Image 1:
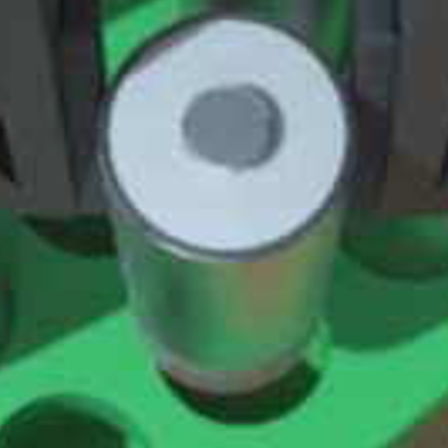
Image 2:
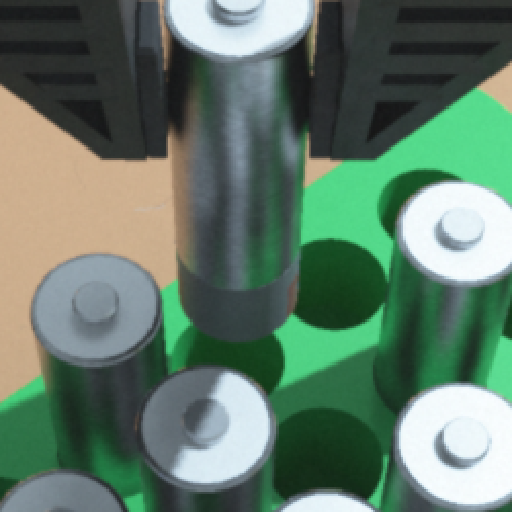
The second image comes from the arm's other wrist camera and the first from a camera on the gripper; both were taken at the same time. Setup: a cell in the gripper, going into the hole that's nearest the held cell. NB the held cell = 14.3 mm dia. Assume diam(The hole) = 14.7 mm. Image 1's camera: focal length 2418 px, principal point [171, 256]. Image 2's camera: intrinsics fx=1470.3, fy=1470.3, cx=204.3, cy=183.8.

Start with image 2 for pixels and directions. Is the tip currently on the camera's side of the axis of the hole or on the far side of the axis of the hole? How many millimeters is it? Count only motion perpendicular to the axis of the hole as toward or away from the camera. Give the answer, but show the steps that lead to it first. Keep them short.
Tip at [237, 292], hole at [227, 360]
Gap along the axis ≈ 16.8 mm
Pushed straight in, it lands at [237, 361]
Its miss has a component of 0.7 px towards the camera
Scale that way ≈ 6.77 px/mm
Offset = 0.7 / 6.77 = 0.1 mm
Answer: 0.1 mm to the camera's side
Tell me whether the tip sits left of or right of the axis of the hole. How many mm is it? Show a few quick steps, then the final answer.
Tip at [237, 292], hole at [227, 360]
Gap along the axis ≈ 16.8 mm
Pushed straight in, it lands at [237, 361]
Its miss has a component of 9.6 px right
Scale that way ≈ 7.73 px/mm
Offset = 9.6 / 7.73 = 1.2 mm
Answer: 1.2 mm right
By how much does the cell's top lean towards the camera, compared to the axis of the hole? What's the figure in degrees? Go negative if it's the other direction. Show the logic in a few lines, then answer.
If it were straight, the cell would be seen about 32° from end-on
It's seen about 32° from end-on
Its top leans 32 - 32 = 0°
Answer: 0
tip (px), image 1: [226, 298]
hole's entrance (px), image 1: [241, 337]
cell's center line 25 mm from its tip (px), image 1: [227, 229]
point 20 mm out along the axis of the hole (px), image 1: [243, 292]
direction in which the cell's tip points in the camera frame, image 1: [0.02, 0.20, 0.98]
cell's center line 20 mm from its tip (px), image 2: [238, 194]
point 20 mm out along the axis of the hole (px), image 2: [227, 276]
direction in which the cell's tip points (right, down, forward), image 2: [0.02, 0.59, 0.80]
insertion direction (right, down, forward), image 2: [0.02, 0.59, 0.80]
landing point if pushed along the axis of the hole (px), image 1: [226, 335]
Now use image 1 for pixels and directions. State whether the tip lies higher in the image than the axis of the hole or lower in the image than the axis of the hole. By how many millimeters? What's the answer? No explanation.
0.1 mm higher
